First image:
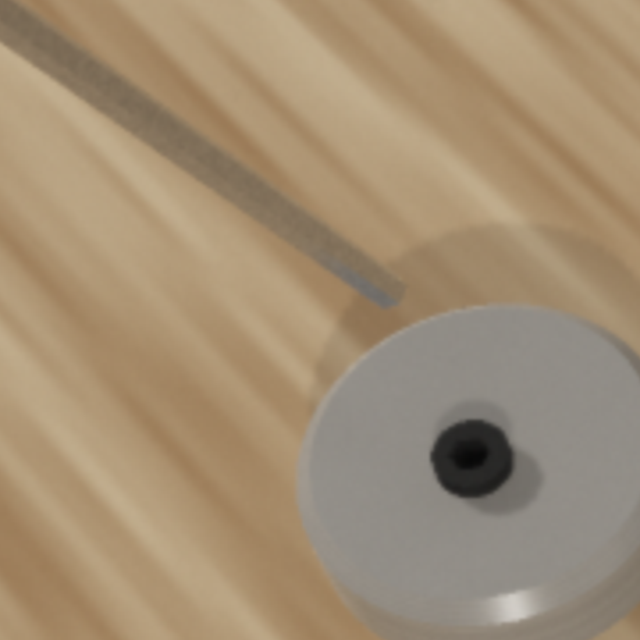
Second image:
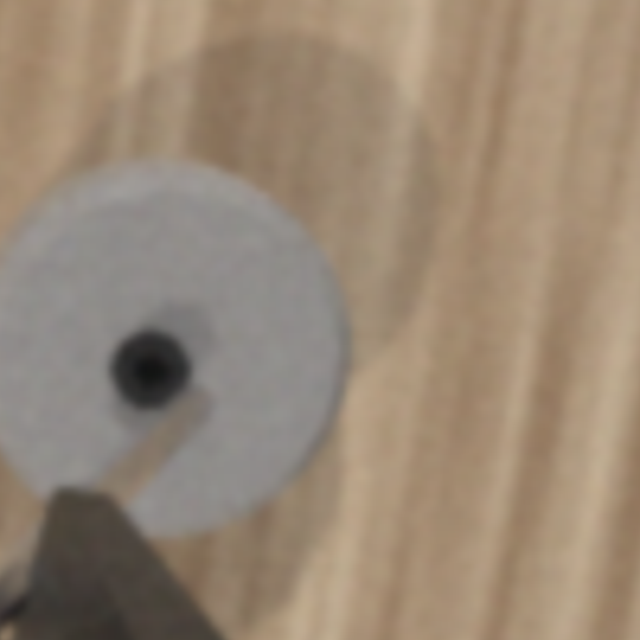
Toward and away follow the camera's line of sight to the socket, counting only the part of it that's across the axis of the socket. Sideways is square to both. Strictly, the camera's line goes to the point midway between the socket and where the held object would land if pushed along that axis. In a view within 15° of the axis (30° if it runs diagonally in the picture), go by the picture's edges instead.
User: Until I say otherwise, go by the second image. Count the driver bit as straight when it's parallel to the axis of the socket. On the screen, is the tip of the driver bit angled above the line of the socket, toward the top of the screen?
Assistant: No
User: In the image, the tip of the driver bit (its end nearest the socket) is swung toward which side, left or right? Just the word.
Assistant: right
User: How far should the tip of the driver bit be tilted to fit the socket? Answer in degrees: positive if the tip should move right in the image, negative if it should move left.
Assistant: -21°
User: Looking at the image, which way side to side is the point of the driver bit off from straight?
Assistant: Right
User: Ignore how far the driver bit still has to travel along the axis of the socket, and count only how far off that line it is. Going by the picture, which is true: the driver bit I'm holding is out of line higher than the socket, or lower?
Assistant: higher
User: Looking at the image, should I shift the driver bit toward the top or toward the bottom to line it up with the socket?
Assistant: Shift it toward the bottom of the image.
